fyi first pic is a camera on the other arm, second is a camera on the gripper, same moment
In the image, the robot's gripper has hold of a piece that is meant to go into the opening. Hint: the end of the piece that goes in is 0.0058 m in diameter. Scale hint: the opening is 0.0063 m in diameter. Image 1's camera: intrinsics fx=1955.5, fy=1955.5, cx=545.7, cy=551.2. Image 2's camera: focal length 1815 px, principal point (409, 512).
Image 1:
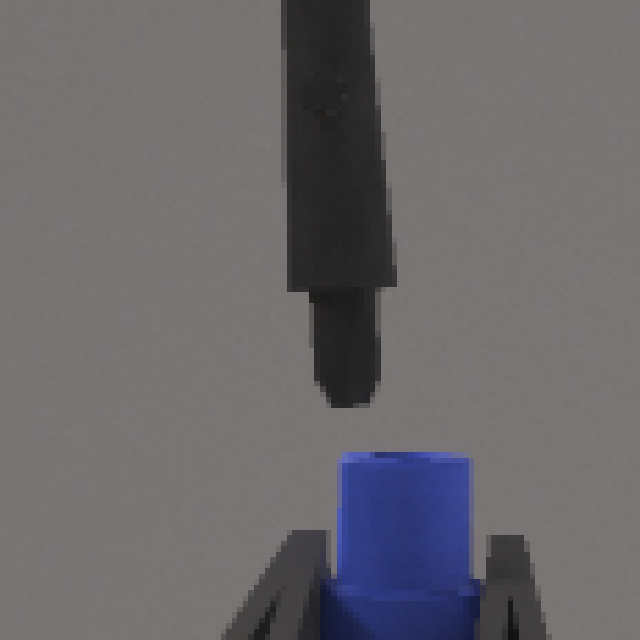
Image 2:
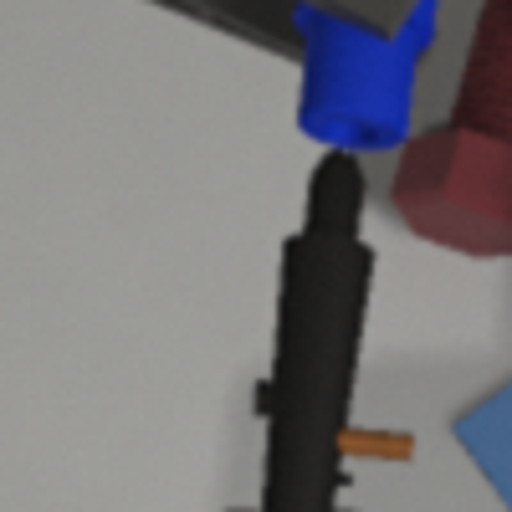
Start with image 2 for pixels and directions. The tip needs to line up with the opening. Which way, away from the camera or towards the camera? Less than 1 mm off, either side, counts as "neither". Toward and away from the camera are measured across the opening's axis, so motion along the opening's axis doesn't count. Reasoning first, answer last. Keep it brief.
Image 2: tip at (340, 155), opening at (351, 132)
Image 1: tip at (350, 406), opening at (406, 456)
Let g be the gap along the axis, d the offset away from image 2's camera, and s the offset to the right in image 2
s ≈ -0.9 mm
In image 2 it looks 2.4 mm out along the axis: 0.94 g + 0.33 d = 2.4
In image 1 it looks -5.0 mm across the axis (right is positive): 0.98 d + 0.2 s = -5.0
Solving: g = 4.3 mm, d = -4.9 mm
Answer: away
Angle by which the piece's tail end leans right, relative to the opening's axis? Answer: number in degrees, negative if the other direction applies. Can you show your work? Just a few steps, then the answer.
Tip at (340, 155)
30 mm back along its center line: (306, 437)
If it were straight, that would be at (305, 441)
The difference has a component of 0.1 px left
At about 10.05 px/mm, that's 0.1 / 10.05 = 0.0 mm
Its tail end leans asin(0.0 / 30) = 0° that way
Answer: 0
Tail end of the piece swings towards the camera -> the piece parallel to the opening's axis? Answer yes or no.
no
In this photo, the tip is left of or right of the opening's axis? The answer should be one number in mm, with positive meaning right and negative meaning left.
-0.9
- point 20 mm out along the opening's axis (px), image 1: (410, 227)
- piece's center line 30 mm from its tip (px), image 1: (328, 58)
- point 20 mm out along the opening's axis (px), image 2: (329, 316)
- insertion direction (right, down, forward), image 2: [0.11, -0.98, 0.14]
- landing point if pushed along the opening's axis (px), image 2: (345, 115)
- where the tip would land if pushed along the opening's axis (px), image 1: (349, 454)
